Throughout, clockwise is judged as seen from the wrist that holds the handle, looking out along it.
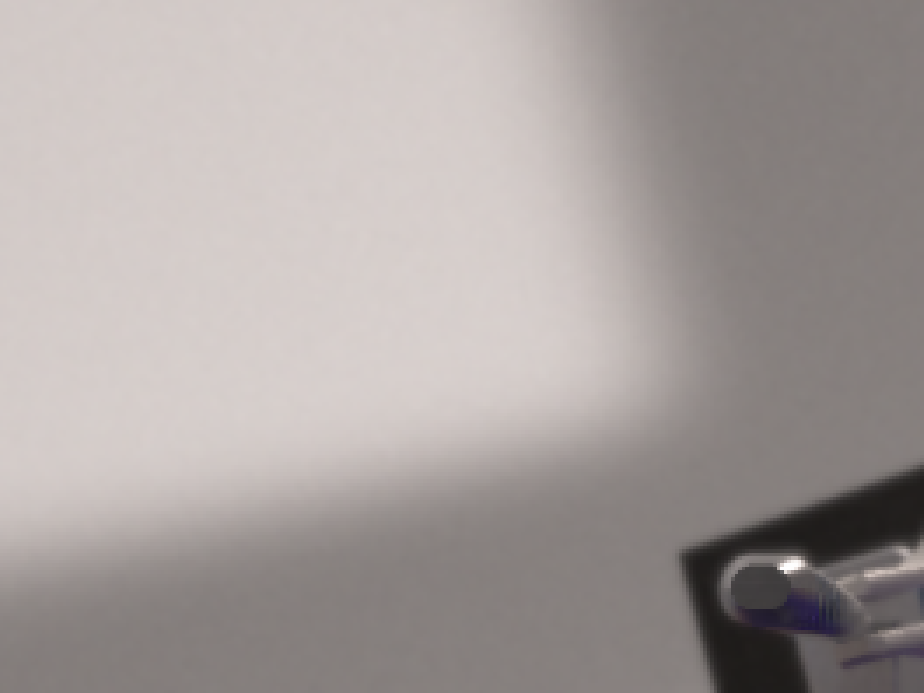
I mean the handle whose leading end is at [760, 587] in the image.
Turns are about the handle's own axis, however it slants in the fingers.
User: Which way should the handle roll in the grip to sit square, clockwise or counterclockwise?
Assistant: Clockwise
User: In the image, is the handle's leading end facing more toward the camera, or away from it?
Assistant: Toward
